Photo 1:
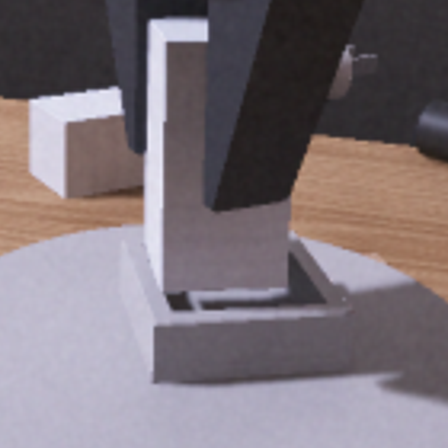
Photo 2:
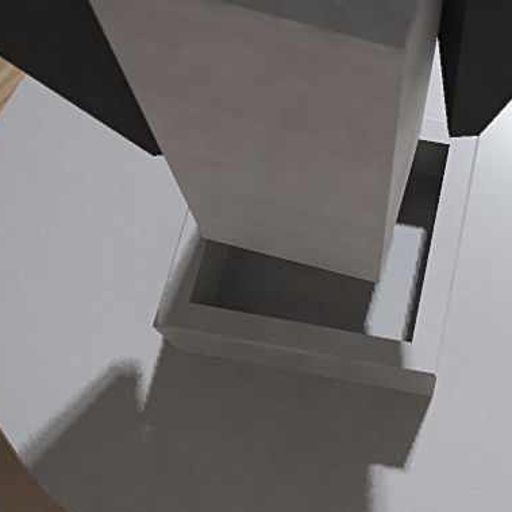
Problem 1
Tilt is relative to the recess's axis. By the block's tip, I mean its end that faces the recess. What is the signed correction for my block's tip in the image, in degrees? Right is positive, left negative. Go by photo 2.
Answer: 4°
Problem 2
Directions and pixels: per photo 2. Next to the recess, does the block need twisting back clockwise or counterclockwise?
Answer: counterclockwise
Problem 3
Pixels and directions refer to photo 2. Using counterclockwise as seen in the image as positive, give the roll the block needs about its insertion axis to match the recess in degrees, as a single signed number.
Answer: 3
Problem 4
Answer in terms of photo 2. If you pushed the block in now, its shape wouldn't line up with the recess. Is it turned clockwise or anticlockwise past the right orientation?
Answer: It's turned clockwise past it.
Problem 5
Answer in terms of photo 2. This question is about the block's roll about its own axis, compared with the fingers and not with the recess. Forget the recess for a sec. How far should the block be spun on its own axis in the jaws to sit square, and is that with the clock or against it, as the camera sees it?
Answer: 18 degrees against the clock
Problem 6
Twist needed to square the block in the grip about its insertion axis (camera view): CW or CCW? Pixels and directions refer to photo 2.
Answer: CCW
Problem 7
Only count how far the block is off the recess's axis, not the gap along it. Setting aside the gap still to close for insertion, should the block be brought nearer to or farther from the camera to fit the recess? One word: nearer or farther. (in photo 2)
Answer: nearer
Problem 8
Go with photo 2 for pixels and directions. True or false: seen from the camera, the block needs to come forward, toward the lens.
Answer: True
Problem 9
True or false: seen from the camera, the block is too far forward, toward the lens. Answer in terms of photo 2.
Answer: False
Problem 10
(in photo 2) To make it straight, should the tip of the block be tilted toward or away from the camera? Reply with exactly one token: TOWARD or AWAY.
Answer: TOWARD
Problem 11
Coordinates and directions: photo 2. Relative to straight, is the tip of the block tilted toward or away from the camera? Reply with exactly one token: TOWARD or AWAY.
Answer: AWAY
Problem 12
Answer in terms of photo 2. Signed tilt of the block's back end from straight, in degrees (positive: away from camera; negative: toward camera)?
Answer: -2°
